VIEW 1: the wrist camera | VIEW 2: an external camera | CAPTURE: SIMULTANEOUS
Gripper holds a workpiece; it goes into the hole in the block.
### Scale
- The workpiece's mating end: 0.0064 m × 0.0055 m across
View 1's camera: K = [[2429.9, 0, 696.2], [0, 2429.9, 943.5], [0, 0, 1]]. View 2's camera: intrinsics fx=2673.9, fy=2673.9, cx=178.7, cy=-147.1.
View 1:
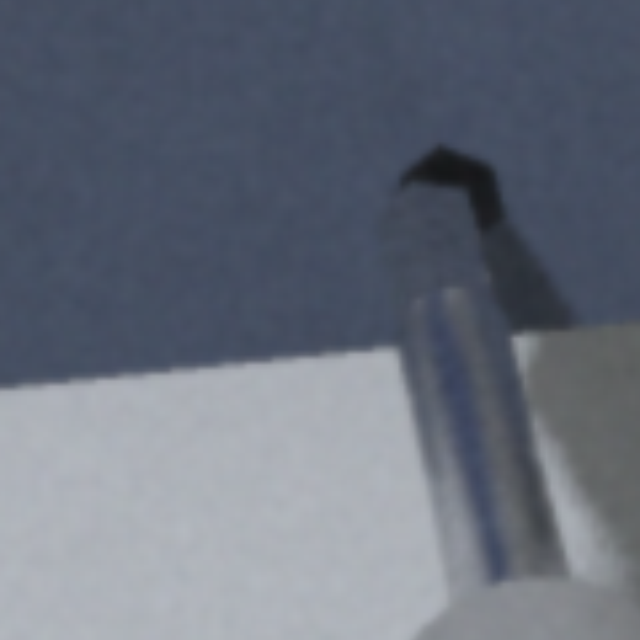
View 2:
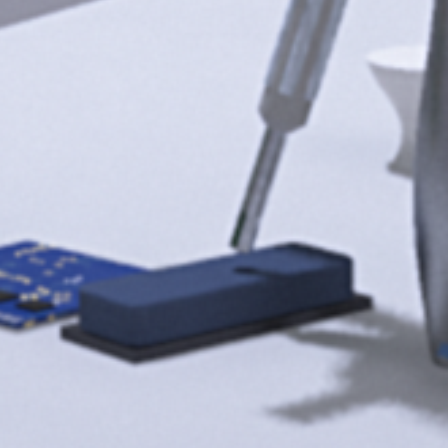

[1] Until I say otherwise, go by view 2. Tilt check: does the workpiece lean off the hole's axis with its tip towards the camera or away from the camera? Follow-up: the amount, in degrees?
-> 1° towards

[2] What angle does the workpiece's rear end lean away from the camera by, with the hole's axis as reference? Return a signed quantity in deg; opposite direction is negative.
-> 1

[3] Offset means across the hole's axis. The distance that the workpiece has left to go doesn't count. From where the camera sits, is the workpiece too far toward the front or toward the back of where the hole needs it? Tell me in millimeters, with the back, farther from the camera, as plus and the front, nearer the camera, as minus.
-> +0.7 mm

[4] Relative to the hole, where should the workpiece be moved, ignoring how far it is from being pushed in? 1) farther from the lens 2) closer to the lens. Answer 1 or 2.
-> 2
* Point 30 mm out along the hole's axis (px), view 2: (243, 154)
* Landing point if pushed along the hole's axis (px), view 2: (240, 269)
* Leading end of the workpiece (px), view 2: (239, 249)
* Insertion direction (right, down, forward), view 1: [0.07, -0.72, 0.69]

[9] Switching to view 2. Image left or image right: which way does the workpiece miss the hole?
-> Image left

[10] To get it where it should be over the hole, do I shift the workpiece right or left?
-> right
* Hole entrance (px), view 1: (452, 196)
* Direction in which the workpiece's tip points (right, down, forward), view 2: [-0.30, 0.95, 0.08]
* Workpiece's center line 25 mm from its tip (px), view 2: (269, 157)
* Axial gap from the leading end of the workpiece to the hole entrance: 5.2 mm
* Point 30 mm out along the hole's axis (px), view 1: (370, 491)
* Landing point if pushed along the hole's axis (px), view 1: (439, 177)
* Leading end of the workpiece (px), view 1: (426, 221)
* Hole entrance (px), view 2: (244, 269)

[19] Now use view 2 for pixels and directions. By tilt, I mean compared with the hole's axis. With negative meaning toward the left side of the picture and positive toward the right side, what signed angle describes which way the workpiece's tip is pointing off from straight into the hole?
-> -18°

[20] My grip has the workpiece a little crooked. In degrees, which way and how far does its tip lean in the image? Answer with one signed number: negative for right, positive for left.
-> 18°
